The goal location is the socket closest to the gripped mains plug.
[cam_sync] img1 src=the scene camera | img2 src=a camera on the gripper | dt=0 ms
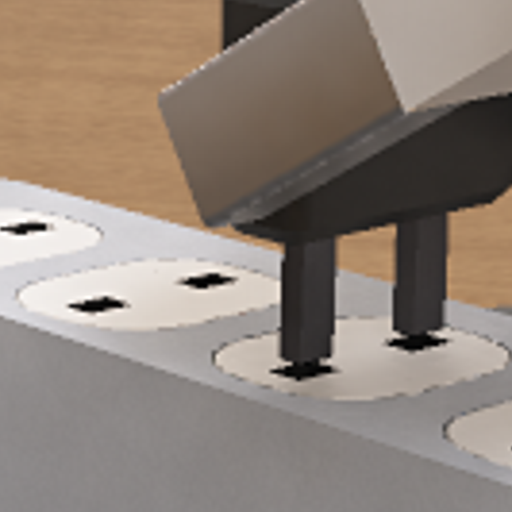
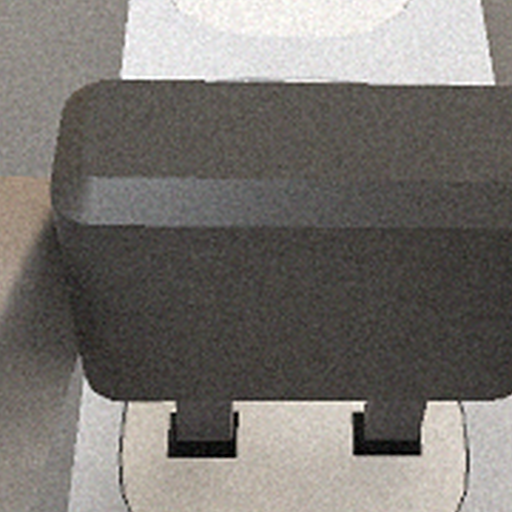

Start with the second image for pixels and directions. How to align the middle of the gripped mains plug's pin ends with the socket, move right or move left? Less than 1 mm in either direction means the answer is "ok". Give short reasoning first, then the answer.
Leading end at x=298, y=426, socket at x=295, y=434
Gap along the axis ≈ 1.4 mm
Pushed straight in, it lands at x=298, y=432
Its miss has a component of 2.9 px right
Scale that way ≈ 8.33 px/mm
Offset = 2.9 / 8.33 = 0.3 mm
Final answer: ok

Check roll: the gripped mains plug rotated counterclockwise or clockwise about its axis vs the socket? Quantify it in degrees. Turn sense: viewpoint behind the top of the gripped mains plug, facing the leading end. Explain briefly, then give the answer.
Across its leading end, its midline runs from x=179, y=427 to x=416, y=426
Matched to the socket, that would run from x=179, y=427 to x=416, y=426
So it's rolled about 0°
Final answer: 0 deg
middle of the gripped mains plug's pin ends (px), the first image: x=362, y=345
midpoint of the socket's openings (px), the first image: x=361, y=356
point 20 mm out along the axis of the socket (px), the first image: x=366, y=216
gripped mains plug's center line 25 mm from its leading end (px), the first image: x=369, y=170
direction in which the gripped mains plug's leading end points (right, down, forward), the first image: [0.02, 0.97, 0.25]
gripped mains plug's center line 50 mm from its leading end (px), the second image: x=320, y=155
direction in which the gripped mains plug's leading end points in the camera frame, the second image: [-0.06, 0.67, 0.74]
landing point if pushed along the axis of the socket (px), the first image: x=362, y=355

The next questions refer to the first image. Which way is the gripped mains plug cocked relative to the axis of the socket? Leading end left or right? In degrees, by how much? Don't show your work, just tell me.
0 deg

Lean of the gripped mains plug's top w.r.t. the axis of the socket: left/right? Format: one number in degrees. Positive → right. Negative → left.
0

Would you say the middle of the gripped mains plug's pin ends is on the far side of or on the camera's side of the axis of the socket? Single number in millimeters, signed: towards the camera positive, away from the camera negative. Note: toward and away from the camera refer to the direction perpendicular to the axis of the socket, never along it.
-0.4

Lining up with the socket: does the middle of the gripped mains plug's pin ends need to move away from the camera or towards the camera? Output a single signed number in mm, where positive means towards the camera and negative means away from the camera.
0.4
